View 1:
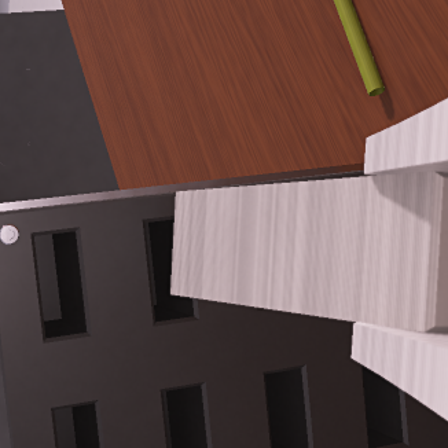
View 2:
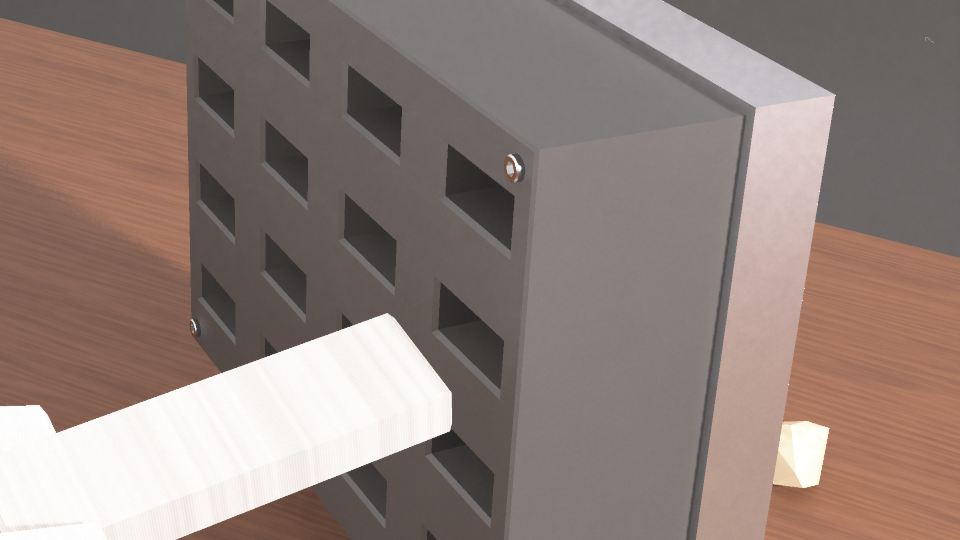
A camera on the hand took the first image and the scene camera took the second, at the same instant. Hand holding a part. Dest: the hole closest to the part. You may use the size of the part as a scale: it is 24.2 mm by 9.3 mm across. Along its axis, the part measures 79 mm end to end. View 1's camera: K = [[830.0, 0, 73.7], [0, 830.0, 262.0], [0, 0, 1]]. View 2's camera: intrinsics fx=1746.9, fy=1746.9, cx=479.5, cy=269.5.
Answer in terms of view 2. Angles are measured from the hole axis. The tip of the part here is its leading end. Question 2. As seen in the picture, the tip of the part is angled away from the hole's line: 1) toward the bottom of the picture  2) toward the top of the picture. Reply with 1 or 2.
2

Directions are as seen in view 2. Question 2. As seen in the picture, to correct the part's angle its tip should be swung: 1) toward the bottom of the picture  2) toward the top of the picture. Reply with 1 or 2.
1

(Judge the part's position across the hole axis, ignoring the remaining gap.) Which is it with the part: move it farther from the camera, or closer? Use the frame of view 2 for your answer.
Move it farther from the camera, 5.7 mm.

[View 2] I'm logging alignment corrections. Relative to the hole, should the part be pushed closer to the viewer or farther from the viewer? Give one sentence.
It should be pushed farther from the viewer.

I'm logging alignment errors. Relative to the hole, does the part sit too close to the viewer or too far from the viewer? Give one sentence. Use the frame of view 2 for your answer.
It sits too close to the viewer.

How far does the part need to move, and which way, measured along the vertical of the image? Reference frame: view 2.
4.2 mm toward the top

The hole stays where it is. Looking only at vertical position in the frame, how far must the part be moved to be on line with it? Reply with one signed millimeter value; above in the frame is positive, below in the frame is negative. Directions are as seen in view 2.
+4.2 mm

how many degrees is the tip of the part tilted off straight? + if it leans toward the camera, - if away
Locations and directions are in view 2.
+6°

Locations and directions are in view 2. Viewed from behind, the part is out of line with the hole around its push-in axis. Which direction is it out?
Clockwise
